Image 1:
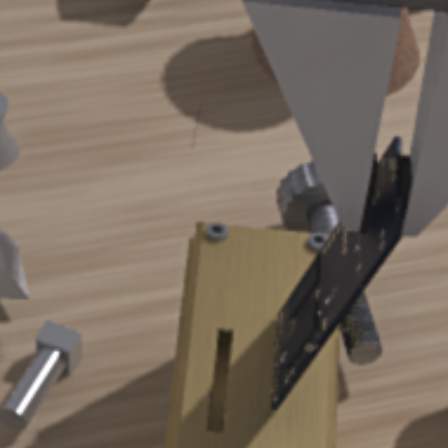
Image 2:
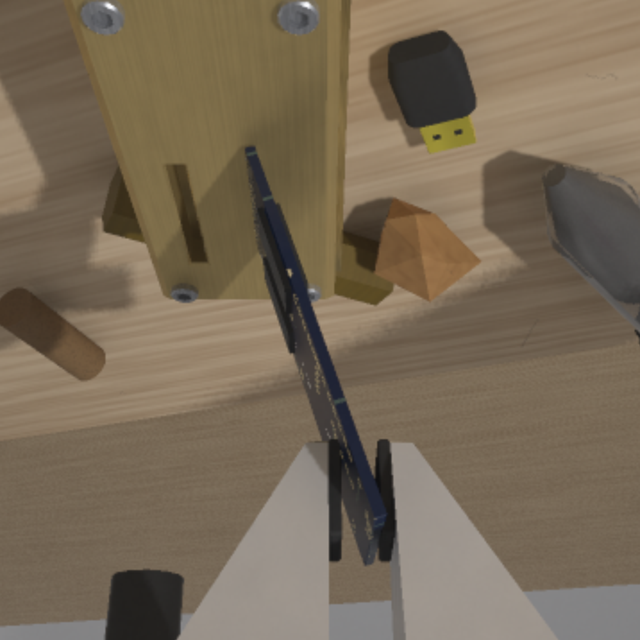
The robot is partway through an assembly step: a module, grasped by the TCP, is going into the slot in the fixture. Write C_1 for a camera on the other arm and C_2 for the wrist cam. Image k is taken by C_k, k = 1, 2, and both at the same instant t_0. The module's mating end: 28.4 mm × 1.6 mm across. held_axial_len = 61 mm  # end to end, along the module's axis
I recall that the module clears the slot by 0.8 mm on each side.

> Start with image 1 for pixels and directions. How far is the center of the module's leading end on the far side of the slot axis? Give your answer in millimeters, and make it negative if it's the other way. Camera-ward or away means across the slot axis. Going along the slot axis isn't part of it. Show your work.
Image 1: tip at (276, 361), slot at (220, 378)
Image 2: tip at (255, 200), slot at (188, 219)
Let g be the gap along the axis, d the offset away from image 1's camera, and s the offset to the right in image 1
s ≈ 12.3 mm
In image 1 it looks 5.3 mm out along the axis: 0.64 g + 0.77 d - 0.02 s = 5.3
In image 2 it looks -4.6 mm out along the axis: 0.82 g - 0.56 d - 0.09 s = -4.6
Solving: g = 0.4 mm, d = 6.9 mm
So: 6.9

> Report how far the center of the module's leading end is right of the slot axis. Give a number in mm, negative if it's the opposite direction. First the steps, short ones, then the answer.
Tip at (276, 361), slot at (220, 378)
Gap along the axis ≈ 0.5 mm
Pushed straight in, it lands at (276, 363)
Its miss has a component of 53.5 px right
Scale that way ≈ 4.36 px/mm
Offset = 53.5 / 4.36 = 12.3 mm
So: 12.3

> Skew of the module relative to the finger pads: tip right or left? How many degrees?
left, 18°

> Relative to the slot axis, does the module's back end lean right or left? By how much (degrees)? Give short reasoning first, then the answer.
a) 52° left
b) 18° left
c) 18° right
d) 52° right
Tip at (276, 361)
50 mm back along its center line: (375, 219)
If it were straight, that would be at (301, 201)
The difference has a component of 75.8 px right
At about 4.93 px/mm, that's 75.8 / 4.93 = 15.4 mm
Its back end leans asin(15.4 / 50) = 18° that way, so its tip points left
So: c
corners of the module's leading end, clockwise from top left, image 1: (276, 314), (282, 316), (276, 411), (270, 409)
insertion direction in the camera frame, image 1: [-0.07, 0.58, 0.81]
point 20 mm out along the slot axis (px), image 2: (178, 318)
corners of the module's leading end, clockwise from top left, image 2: (244, 147), (254, 144), (265, 244), (257, 246)
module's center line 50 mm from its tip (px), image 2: (349, 471)
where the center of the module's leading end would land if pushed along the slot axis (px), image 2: (255, 198)

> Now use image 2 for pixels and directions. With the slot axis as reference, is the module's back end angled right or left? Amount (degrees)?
right, 18°

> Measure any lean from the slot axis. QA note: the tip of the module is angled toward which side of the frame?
Left
